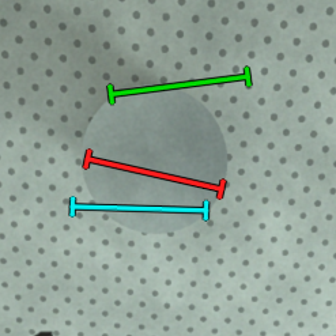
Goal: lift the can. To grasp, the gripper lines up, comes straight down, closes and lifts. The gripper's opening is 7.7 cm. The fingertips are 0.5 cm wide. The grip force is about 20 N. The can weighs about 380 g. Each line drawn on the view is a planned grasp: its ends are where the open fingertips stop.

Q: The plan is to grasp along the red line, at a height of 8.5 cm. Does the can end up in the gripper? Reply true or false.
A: true
